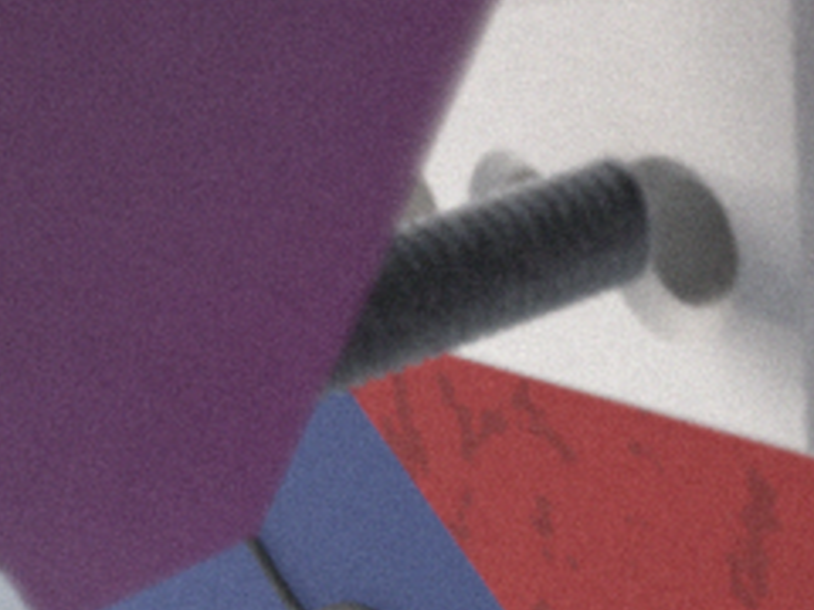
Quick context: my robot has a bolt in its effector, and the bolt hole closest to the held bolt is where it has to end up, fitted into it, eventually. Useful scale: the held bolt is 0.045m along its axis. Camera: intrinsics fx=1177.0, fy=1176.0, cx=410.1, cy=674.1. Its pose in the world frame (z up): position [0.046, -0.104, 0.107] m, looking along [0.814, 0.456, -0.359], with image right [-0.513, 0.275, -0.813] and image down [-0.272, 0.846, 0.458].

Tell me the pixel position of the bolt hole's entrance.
[668, 254]

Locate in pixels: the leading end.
[621, 218]

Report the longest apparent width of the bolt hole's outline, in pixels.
134 px

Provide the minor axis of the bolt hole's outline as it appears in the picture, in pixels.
88 px

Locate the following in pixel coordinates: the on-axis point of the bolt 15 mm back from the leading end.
[416, 292]

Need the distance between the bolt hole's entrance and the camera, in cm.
8.0 cm

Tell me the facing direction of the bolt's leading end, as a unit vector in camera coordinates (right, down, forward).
[0.86, -0.41, 0.30]

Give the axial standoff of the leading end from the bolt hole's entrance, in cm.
0.14 cm

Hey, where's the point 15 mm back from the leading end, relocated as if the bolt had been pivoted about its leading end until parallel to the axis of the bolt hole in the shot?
[429, 300]

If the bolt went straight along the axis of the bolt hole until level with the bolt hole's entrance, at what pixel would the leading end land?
[638, 211]

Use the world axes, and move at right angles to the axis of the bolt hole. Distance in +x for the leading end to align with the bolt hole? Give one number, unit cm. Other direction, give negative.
-0.21

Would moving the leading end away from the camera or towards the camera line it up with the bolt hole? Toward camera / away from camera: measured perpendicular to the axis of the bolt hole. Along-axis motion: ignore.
towards

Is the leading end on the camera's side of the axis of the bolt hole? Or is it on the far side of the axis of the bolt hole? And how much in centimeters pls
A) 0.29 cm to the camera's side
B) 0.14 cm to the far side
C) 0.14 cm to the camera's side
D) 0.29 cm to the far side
B

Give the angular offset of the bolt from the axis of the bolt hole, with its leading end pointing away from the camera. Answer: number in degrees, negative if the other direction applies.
-4.5

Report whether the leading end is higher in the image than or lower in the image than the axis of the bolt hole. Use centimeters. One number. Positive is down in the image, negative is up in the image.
-0.31

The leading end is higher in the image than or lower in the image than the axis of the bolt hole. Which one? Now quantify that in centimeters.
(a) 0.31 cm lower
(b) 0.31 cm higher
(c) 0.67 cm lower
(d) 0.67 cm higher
b

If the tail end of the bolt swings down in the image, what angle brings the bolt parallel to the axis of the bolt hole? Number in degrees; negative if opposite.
2.8

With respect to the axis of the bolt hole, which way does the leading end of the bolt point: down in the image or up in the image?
down

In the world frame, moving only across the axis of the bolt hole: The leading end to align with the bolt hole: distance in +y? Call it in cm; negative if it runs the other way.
0.27

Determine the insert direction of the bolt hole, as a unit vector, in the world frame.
[0.00, 0.00, -1.00]

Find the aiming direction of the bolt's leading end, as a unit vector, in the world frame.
[-0.09, 0.03, -1.00]

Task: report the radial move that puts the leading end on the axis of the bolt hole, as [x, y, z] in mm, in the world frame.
[-2.1, 2.7, 0.0]
